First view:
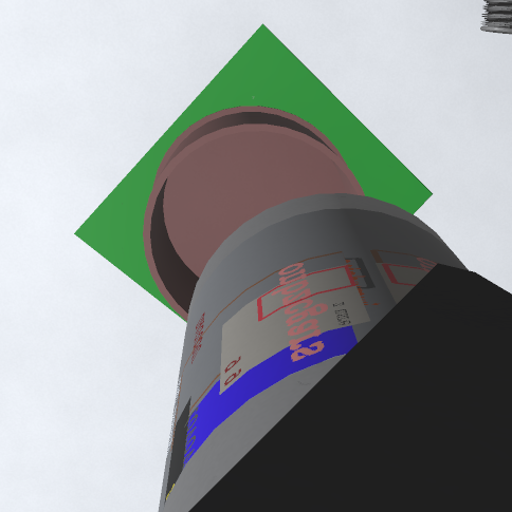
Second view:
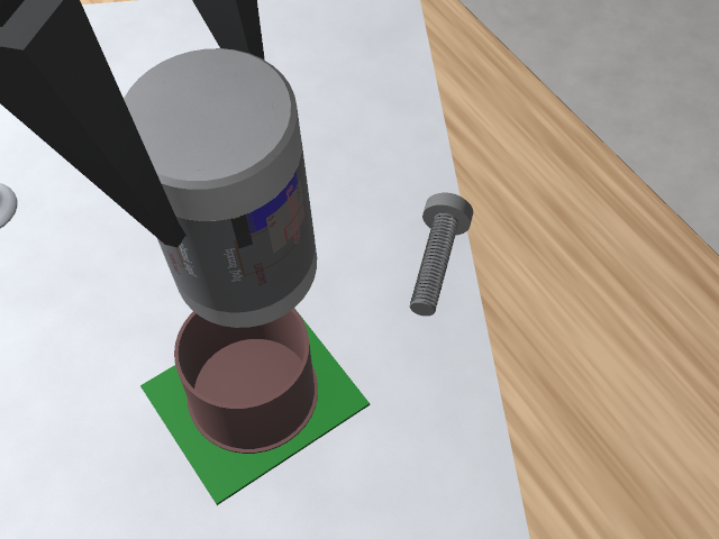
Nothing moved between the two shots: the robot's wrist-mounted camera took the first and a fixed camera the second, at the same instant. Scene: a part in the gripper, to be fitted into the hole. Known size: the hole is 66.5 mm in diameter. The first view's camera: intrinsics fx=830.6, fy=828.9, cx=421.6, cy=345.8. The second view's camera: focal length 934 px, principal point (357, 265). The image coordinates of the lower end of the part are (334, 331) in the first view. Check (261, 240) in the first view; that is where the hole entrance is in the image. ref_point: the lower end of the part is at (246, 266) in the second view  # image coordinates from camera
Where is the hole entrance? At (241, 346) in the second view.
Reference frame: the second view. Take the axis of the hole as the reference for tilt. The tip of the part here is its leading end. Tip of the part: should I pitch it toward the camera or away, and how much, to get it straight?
Toward, 3°

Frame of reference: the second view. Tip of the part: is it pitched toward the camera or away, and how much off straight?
Away, 3°

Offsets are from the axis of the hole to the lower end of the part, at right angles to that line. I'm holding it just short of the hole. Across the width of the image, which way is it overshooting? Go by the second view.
To the right.

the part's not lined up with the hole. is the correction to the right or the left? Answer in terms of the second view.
to the left

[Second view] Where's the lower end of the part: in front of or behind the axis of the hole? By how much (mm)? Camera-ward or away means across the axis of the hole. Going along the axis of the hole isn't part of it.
8.4 mm in front

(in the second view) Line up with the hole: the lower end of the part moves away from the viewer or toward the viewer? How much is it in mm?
8.4 mm away

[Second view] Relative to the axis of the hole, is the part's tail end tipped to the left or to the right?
left

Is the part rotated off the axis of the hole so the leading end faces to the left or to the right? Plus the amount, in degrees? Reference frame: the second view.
2° right
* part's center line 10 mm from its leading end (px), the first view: (339, 348)
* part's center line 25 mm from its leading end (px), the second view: (238, 236)
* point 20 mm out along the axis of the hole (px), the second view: (237, 327)
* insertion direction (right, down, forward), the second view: [0.01, 0.55, 0.83]
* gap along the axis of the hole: 84.1 mm
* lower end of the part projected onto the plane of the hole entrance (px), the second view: (265, 355)
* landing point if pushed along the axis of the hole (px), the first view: (304, 248)

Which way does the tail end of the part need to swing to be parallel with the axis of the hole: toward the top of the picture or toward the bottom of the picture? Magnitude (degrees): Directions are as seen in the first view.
3° up

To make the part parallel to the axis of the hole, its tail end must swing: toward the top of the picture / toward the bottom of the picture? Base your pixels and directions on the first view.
up
